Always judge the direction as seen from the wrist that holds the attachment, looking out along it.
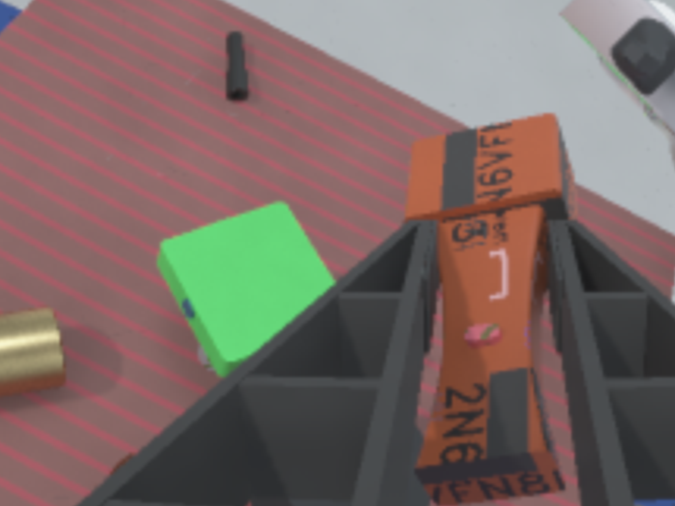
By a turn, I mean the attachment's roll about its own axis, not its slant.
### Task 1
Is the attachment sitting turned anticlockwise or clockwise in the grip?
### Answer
anticlockwise
